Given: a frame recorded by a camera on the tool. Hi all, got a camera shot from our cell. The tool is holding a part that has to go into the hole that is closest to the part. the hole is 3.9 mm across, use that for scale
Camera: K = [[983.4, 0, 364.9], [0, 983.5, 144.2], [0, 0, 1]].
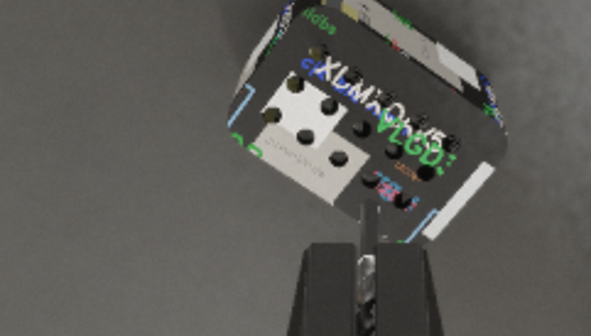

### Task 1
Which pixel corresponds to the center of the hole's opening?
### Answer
[370, 180]
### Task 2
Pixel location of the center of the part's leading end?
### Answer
[370, 206]
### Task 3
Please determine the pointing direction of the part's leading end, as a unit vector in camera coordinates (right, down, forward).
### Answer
[0.02, -0.34, 0.94]
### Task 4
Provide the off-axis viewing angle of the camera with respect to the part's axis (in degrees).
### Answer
24
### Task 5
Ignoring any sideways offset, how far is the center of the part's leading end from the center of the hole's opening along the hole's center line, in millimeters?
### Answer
9.8 mm
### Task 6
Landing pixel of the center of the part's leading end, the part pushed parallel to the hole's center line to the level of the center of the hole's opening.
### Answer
[370, 184]
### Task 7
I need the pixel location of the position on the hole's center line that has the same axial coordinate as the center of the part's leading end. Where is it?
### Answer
[370, 202]
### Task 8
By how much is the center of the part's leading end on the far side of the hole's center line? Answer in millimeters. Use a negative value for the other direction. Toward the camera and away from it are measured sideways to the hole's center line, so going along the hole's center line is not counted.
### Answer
0.9
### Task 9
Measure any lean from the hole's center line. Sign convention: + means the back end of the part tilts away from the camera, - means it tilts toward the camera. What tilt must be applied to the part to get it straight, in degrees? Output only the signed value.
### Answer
+4
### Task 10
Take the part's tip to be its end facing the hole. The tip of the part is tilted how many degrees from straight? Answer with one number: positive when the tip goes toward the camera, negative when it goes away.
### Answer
-4°
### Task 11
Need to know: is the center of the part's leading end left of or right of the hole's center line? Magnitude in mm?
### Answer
0.0 mm
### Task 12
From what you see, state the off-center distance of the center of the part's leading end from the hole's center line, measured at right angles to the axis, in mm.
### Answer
0.9
